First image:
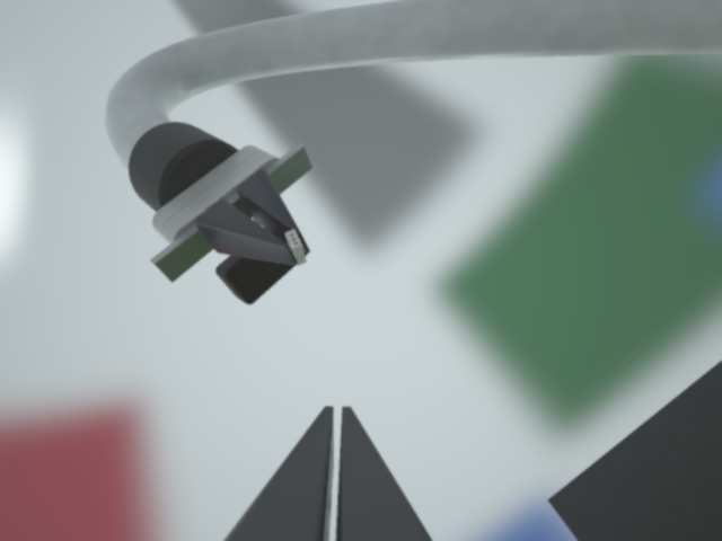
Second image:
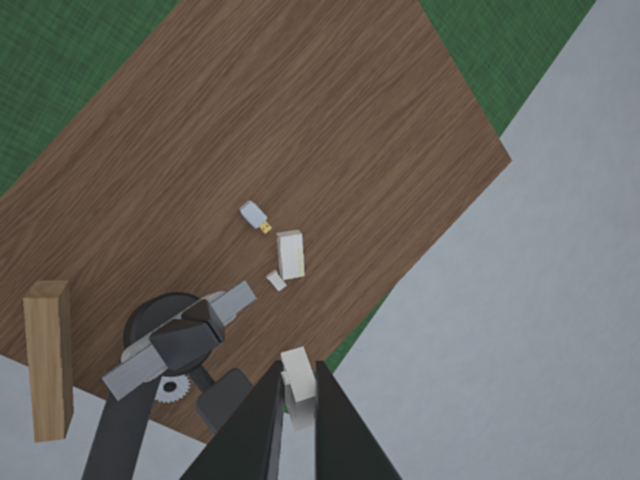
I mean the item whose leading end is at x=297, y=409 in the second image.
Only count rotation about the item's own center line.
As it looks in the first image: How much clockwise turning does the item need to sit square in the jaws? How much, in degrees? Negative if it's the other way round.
-19.5
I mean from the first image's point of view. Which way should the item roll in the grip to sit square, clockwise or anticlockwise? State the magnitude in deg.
anticlockwise, 19.5°
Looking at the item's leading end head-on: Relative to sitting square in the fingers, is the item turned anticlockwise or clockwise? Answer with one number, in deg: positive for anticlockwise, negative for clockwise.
-19.5
